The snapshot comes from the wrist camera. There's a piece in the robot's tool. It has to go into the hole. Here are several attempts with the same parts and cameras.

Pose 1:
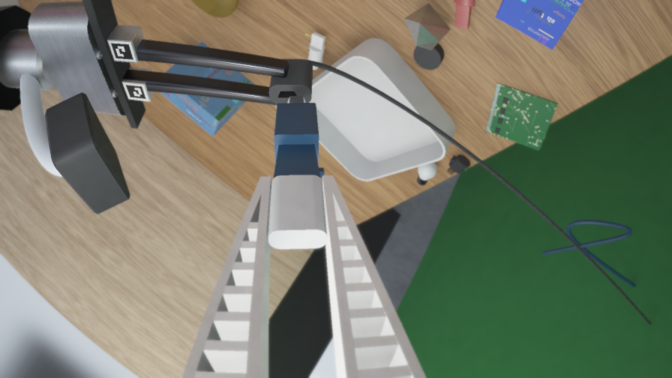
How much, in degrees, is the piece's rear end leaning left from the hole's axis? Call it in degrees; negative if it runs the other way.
-2

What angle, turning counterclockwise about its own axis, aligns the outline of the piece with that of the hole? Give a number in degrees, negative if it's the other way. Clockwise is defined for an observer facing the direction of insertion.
1

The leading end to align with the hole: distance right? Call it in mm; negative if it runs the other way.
-5.2

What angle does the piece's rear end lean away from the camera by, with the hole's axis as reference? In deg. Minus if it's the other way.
-22
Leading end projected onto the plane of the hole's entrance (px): [297, 94]

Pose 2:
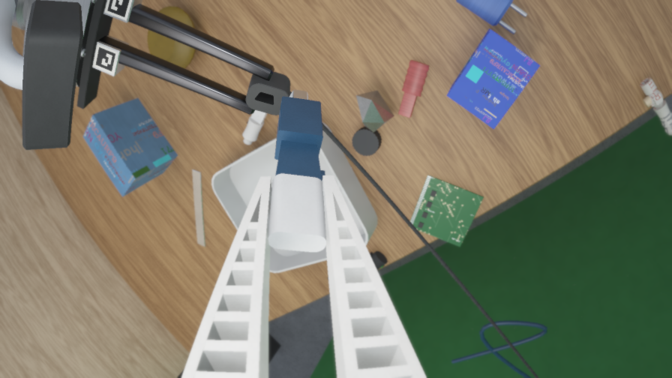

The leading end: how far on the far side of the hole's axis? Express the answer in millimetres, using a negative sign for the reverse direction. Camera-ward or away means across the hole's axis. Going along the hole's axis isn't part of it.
-3.8

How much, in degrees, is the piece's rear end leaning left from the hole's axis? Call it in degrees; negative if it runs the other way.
1

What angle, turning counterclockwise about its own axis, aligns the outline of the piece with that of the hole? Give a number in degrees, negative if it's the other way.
-10

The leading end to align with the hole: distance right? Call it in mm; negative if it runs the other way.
-18.2

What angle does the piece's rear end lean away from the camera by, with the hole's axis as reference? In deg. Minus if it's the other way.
2
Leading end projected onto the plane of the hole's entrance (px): [299, 94]

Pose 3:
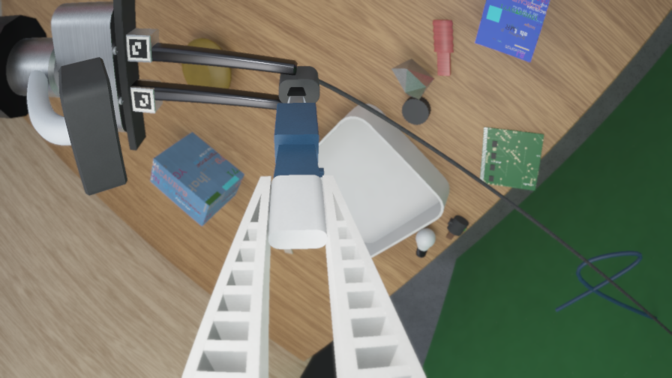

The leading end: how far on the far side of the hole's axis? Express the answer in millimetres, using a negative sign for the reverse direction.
0.0

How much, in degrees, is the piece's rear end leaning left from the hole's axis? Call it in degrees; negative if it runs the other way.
0

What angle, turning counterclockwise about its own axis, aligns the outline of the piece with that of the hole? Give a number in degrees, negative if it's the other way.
0

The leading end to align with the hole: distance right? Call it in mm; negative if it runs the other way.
0.0

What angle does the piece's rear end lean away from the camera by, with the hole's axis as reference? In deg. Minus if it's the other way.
0
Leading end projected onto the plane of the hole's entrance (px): [296, 91]

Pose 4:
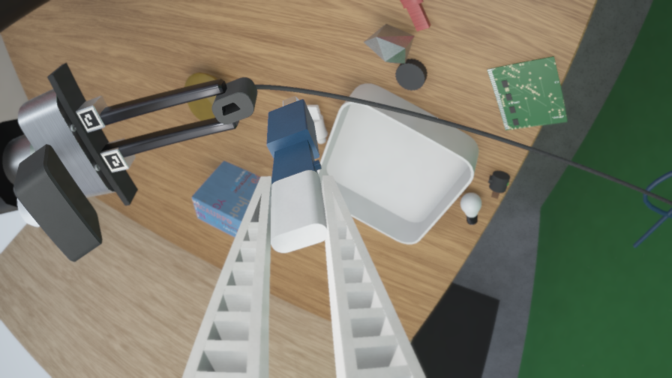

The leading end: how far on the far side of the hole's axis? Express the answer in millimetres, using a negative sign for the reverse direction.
-11.0

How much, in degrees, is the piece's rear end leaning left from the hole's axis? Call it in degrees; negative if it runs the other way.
-2

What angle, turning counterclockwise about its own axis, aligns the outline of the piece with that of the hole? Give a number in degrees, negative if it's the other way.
-1

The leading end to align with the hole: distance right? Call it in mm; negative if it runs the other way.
-32.3

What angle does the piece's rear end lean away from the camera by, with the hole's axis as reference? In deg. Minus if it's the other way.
-1
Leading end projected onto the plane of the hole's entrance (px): [290, 100]

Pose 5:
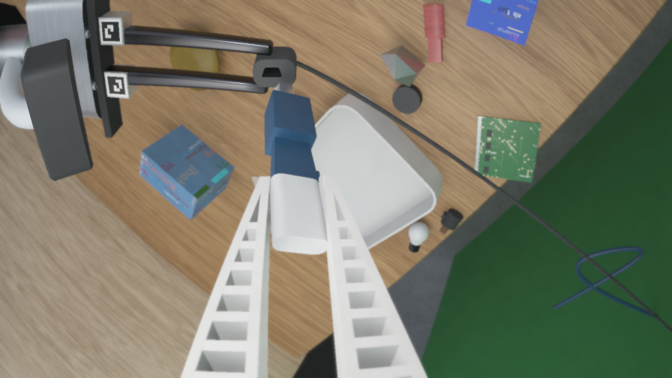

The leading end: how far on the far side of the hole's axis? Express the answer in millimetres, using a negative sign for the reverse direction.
5.2

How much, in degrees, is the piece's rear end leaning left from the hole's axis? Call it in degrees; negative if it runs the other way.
-5

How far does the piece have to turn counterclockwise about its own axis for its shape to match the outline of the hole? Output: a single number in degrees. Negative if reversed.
18

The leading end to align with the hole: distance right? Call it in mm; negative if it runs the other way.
-8.0

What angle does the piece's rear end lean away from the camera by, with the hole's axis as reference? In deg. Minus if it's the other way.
5
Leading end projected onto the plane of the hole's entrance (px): [285, 82]

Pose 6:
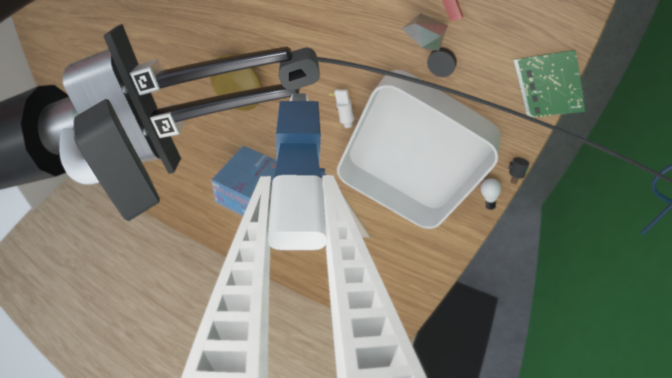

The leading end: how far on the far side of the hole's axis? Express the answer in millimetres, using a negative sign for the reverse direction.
5.1

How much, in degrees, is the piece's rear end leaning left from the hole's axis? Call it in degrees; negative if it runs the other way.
1

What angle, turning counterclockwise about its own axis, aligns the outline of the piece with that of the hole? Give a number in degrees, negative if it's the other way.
20

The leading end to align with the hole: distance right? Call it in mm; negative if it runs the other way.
-1.8

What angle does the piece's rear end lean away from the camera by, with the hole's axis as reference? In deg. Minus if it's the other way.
1
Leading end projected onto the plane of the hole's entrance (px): [299, 82]

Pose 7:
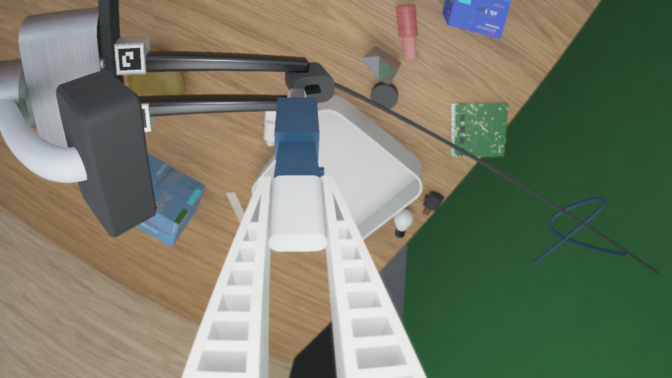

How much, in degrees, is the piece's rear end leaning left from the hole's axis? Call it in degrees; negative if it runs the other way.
15

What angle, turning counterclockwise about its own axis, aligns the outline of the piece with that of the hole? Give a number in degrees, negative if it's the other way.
0

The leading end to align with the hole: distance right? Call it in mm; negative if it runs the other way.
8.8

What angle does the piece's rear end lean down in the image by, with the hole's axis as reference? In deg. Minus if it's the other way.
2
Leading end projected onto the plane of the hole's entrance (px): [296, 91]

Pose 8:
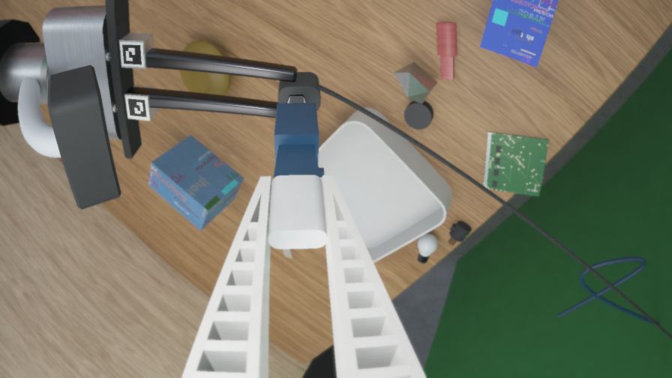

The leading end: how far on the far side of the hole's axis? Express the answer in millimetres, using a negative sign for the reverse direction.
0.0

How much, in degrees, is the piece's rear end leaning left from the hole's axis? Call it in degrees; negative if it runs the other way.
0

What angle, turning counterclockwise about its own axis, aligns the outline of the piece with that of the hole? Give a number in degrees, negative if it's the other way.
0

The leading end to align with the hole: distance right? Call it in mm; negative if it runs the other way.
0.0

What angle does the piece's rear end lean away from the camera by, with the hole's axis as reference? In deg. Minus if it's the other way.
0
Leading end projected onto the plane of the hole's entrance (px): [296, 99]
